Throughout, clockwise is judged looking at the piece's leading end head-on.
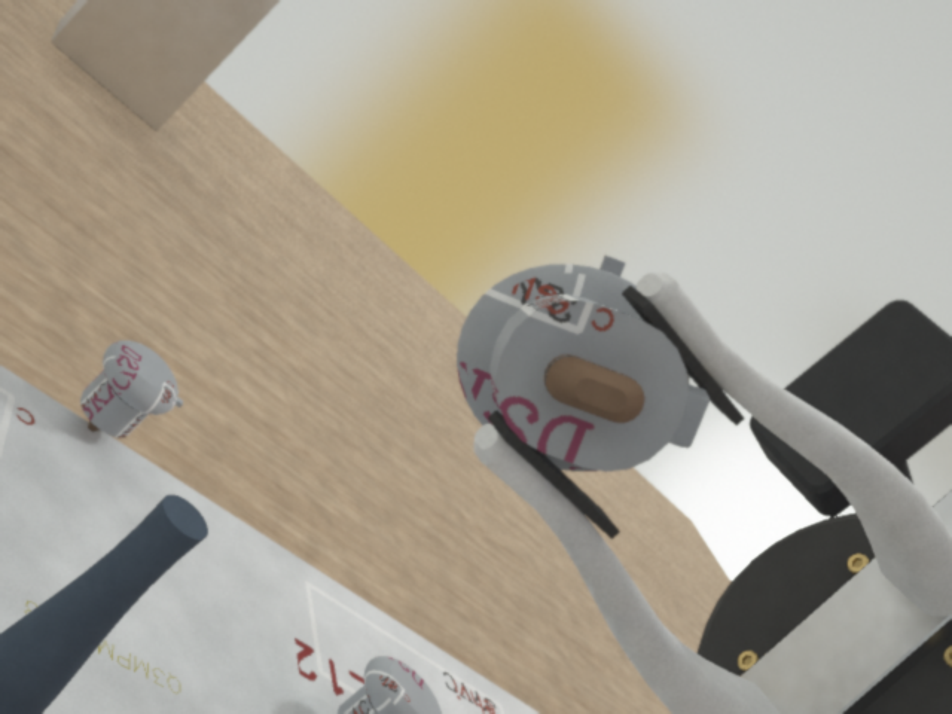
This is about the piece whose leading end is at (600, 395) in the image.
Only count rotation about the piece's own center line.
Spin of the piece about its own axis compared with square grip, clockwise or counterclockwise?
Counterclockwise
